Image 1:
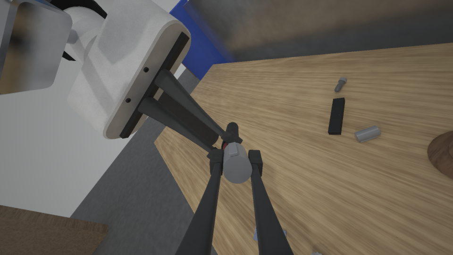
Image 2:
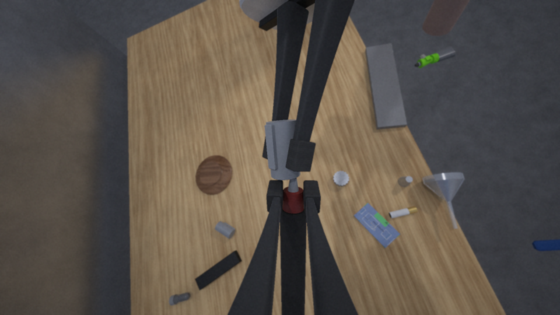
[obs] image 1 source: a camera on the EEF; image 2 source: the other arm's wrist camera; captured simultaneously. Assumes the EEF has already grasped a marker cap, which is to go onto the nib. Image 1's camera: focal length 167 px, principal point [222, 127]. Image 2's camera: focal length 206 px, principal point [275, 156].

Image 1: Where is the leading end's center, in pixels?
[234, 153]
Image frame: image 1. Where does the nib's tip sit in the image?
[229, 155]
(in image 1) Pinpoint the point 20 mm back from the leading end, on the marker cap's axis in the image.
[236, 161]
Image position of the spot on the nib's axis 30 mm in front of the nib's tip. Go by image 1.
[227, 170]
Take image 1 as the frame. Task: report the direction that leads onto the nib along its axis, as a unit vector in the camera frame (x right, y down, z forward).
[0.08, -0.20, 0.98]
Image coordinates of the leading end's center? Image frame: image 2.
[285, 175]
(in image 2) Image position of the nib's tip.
[293, 177]
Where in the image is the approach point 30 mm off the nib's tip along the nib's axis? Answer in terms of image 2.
[293, 133]
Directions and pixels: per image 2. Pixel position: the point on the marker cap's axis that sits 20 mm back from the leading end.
[283, 146]
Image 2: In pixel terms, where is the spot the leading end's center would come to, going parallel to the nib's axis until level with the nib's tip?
[285, 176]
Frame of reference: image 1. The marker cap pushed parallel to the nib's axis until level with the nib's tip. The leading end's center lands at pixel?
[234, 152]
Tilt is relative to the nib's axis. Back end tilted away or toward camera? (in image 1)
toward
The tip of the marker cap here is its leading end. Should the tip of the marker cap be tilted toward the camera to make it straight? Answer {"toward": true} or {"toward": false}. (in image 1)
{"toward": true}
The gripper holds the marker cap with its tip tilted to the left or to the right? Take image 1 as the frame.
The tip is tilted to the left.
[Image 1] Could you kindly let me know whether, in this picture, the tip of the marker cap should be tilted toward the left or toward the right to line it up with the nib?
The tip should be tilted toward the right.
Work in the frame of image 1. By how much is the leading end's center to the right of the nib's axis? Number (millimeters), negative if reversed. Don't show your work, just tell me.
5
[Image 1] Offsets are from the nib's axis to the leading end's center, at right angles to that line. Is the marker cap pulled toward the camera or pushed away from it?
pulled
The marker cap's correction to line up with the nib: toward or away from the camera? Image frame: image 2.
Toward
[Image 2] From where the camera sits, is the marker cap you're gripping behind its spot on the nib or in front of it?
Behind
